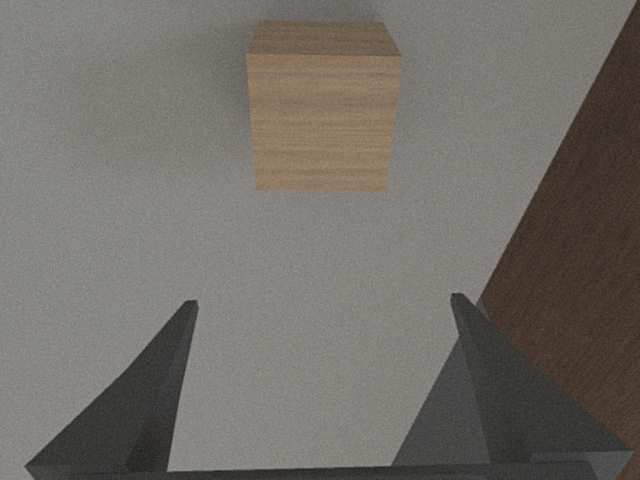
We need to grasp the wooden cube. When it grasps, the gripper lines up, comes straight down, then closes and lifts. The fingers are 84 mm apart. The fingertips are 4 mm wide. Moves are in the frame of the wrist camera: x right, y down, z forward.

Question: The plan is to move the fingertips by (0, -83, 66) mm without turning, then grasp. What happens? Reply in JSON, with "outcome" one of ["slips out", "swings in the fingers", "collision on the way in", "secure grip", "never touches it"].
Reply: {"outcome": "secure grip"}

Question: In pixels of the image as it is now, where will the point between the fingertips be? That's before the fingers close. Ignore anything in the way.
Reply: (323, 107)

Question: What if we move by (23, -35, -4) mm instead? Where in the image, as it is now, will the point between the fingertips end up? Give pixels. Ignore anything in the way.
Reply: (395, 192)

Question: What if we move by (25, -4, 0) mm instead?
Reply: (398, 289)

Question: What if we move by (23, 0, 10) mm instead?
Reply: (387, 296)

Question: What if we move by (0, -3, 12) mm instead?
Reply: (323, 288)

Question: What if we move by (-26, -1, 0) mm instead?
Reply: (246, 298)

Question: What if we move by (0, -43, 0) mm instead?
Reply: (324, 169)

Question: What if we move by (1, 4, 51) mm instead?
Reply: (324, 294)

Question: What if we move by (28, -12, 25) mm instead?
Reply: (395, 261)
